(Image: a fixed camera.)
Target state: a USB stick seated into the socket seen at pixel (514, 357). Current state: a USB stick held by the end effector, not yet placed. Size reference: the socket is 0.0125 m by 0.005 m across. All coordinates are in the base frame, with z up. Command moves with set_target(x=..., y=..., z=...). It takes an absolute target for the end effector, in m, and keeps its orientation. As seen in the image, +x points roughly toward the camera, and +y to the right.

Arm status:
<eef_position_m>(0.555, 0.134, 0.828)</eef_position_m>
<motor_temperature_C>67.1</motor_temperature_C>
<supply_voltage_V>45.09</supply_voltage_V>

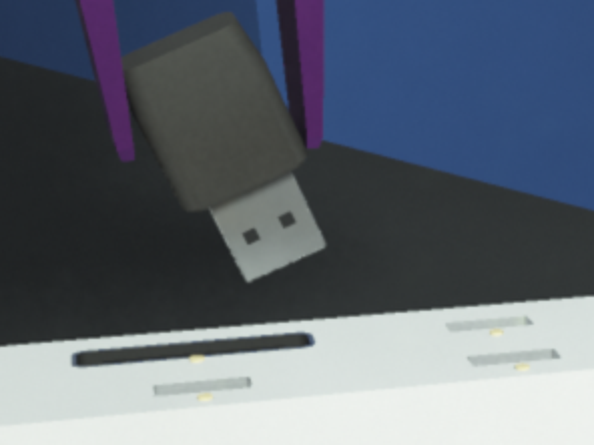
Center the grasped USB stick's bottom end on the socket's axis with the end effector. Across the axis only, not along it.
set_target(x=0.561, y=0.165, z=0.828)
